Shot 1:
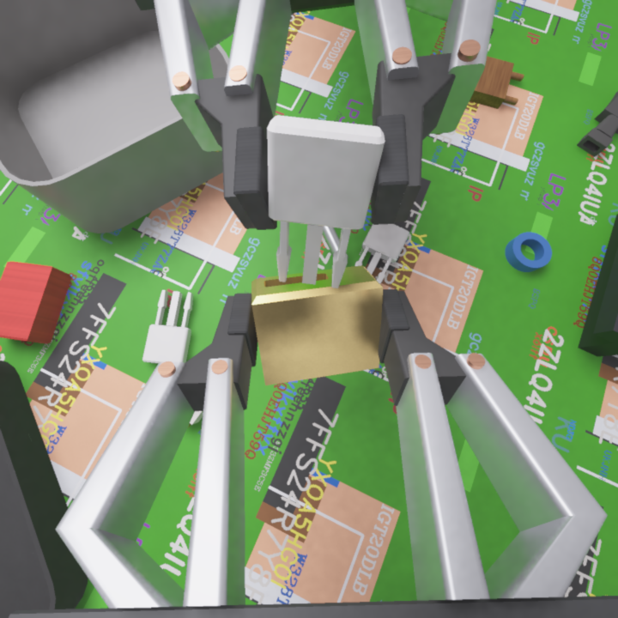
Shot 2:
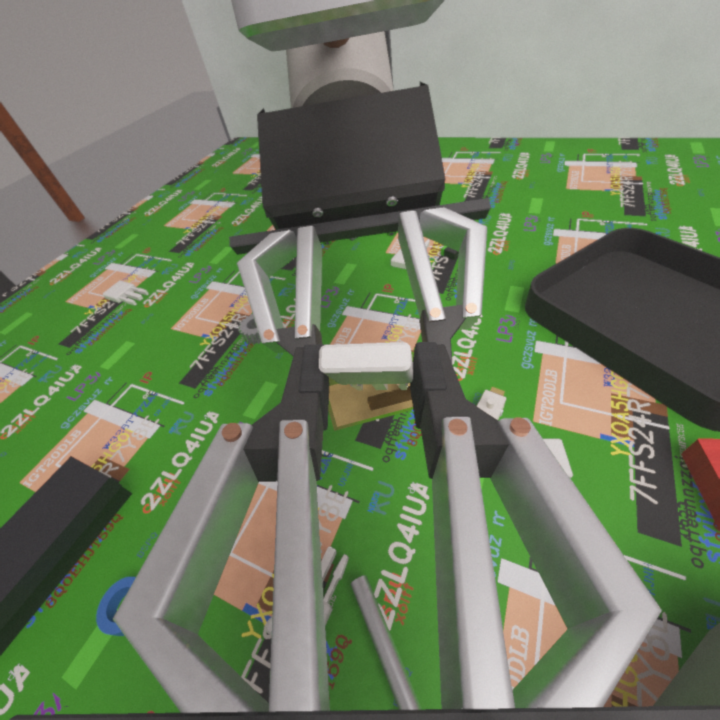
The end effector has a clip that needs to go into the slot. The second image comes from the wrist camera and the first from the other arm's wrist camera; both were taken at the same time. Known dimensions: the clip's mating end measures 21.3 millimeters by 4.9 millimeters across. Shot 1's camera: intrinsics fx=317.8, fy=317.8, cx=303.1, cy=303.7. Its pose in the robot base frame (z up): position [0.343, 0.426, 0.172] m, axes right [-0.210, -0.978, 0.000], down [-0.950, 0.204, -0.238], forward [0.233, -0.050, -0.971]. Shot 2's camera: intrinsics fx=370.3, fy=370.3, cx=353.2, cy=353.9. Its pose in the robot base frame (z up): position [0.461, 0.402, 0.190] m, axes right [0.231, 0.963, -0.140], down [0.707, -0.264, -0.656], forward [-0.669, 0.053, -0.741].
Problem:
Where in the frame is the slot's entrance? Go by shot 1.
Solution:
(296, 279)
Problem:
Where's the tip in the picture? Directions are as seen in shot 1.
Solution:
(309, 279)
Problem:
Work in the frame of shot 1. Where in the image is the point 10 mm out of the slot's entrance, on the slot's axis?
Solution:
(293, 252)
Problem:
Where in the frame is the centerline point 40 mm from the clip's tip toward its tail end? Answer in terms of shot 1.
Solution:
(323, 156)
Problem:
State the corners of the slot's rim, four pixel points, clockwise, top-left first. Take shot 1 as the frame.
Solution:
(263, 280), (325, 272), (329, 279), (264, 287)
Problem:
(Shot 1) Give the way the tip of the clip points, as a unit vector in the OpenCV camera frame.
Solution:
[-0.07, 0.65, 0.75]
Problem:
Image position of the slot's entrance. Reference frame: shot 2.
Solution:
(395, 397)
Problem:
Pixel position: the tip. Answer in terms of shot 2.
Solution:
(382, 384)
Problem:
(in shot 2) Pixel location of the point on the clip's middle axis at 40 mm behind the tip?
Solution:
(366, 362)
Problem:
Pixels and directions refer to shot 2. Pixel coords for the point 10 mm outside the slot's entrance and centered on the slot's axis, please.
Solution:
(397, 403)
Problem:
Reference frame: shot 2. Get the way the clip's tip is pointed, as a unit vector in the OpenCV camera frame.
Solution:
[0.18, 0.24, 0.95]
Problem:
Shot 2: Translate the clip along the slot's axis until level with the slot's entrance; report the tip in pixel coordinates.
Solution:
(381, 382)
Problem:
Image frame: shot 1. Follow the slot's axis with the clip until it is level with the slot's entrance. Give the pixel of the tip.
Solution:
(309, 286)
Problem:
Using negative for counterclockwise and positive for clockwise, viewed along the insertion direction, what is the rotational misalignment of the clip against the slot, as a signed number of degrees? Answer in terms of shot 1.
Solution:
+14°
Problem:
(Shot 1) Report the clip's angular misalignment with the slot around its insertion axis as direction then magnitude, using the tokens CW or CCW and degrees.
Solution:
CW 14
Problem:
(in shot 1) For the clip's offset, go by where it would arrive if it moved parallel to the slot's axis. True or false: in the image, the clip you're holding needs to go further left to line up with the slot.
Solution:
True
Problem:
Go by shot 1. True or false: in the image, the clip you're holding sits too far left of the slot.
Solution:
False
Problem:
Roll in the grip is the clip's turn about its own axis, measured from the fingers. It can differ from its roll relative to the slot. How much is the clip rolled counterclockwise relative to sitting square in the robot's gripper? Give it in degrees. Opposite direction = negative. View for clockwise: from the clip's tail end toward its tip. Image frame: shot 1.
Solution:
-2
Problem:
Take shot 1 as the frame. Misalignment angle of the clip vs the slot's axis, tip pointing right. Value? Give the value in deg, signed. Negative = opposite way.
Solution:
-7
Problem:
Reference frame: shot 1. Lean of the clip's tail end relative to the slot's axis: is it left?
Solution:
No
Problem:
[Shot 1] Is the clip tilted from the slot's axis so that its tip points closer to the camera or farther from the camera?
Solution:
Farther
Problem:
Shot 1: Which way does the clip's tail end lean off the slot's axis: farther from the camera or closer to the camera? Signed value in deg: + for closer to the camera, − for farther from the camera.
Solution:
+21
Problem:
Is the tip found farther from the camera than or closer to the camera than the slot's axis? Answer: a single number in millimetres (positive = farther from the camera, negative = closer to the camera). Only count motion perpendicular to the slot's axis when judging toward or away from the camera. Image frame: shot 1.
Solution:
-6.5
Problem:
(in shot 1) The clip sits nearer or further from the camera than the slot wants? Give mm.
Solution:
Nearer, 6.5 mm.
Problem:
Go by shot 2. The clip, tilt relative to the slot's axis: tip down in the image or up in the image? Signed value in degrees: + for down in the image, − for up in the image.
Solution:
+20
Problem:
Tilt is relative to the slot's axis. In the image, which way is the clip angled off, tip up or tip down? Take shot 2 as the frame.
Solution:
Tip down
